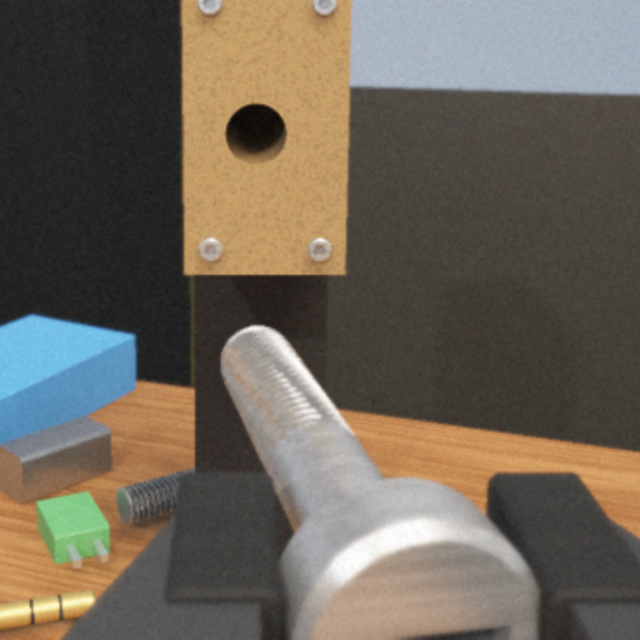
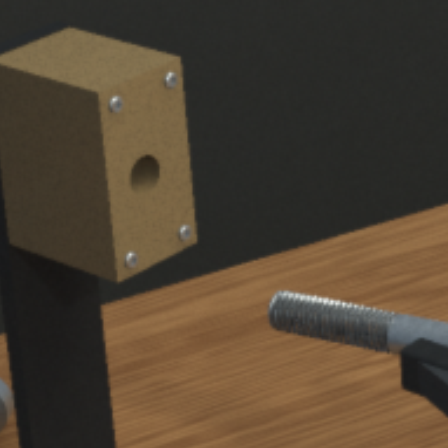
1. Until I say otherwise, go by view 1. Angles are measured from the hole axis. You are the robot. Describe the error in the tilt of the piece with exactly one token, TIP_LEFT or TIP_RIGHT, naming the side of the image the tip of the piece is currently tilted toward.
TIP_LEFT

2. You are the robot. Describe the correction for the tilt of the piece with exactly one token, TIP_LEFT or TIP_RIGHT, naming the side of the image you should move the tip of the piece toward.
TIP_RIGHT

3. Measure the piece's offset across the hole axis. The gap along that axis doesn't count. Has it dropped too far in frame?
Yes

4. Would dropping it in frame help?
No

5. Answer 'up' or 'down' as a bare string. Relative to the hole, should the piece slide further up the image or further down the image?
up
